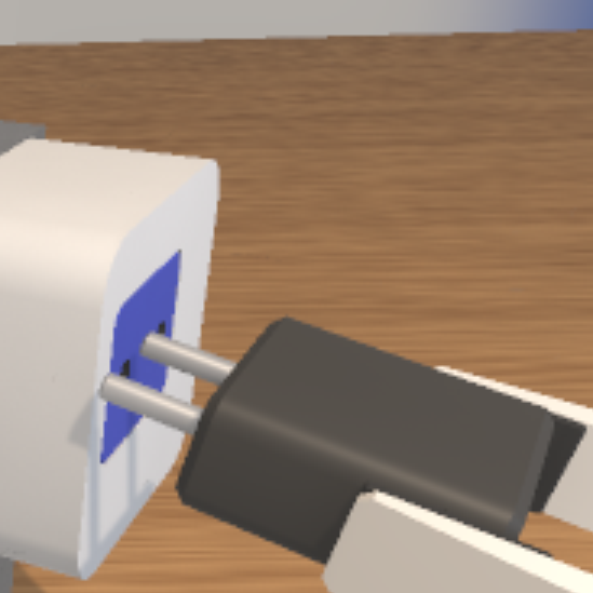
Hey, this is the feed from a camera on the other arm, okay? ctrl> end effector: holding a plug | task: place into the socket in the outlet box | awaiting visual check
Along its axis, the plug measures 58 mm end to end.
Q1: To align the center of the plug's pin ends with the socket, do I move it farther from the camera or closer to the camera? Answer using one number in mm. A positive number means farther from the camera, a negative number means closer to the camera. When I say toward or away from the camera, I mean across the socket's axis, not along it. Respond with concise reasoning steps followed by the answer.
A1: Tip at (124, 363), socket at (142, 355)
Gap along the axis ≈ 1.9 mm
Pushed straight in, it lands at (112, 360)
Its miss has a component of 28.1 px closer to the camera
Scale that way ≈ 1.58 px/mm
Offset = 28.1 / 1.58 = 17.8 mm
Answer: 17.8

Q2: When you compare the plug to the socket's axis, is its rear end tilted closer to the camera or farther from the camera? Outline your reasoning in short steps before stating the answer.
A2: If it were straight, the plug would be seen about 75° from end-on
It's seen about 79° from end-on
Its rear end leans 79 - 75 = 4° farther from the camera, so its tip points closer to the camera
Answer: Farther

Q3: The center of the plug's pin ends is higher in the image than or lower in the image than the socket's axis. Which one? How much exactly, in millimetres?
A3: Lower, 1.9 mm

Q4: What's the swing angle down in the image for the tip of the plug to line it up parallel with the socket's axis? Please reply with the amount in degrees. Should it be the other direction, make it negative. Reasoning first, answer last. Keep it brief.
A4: Tip at (124, 363)
50 mm back along its center line: (457, 492)
If it were straight, that would be at (478, 434)
The difference has a component of 61.7 px down in the image
At about 7.07 px/mm, that's 61.7 / 7.07 = 8.7 mm
Its rear end leans asin(8.7 / 50) = 10° that way, so its tip points up in the image
Answer: 10

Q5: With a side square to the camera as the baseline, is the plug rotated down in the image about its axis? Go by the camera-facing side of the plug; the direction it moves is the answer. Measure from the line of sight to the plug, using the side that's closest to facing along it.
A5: Yes

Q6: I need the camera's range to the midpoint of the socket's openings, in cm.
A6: 24.7 cm
